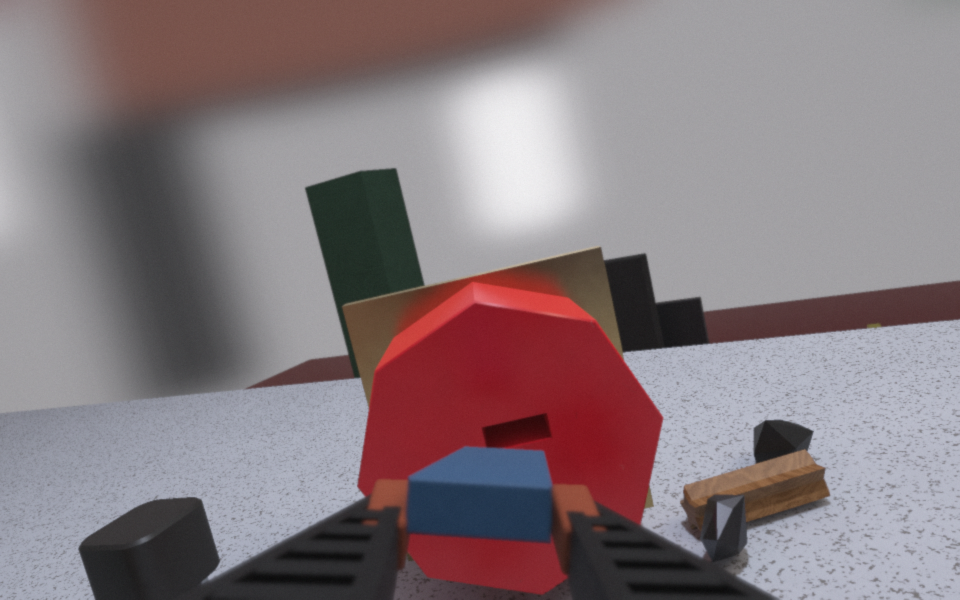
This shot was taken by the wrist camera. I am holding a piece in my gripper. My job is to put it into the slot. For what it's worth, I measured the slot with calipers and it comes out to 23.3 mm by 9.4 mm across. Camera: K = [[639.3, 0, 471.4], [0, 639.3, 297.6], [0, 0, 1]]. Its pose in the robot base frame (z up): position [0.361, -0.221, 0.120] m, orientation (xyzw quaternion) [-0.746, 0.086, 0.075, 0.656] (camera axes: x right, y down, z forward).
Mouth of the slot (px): (517, 432)
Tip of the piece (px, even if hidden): (503, 463)
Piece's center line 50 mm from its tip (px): (492, 483)
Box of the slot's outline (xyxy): [481, 412, 552, 452]
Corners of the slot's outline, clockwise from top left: (481, 427), (546, 412), (552, 438), (487, 452)
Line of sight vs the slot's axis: 19.9°
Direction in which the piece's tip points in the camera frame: [0.10, 0.17, 0.98]
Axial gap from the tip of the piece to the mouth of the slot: 41 mm
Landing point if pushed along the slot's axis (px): (496, 418)
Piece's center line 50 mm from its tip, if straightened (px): (518, 557)
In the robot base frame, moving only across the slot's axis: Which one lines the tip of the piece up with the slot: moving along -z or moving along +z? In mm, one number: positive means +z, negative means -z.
-7
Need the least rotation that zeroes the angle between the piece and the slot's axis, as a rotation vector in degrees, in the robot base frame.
[18, 0, 2]
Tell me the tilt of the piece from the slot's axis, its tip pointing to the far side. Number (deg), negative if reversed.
18.2
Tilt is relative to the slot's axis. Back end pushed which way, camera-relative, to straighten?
Away from the camera.
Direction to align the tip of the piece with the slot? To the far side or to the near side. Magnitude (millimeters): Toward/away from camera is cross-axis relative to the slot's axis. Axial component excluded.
Far side, 7 mm
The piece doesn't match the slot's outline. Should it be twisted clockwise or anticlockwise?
anticlockwise
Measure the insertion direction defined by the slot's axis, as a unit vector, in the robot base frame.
[0.02, 1.00, 0.00]
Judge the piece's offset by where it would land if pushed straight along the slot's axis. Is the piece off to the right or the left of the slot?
It's off to the left.
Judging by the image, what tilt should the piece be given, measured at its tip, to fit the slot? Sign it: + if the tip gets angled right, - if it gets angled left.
-2.6°
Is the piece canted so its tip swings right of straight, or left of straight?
Right
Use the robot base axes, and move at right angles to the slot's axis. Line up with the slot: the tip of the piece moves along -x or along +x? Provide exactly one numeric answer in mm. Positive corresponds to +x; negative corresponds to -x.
6
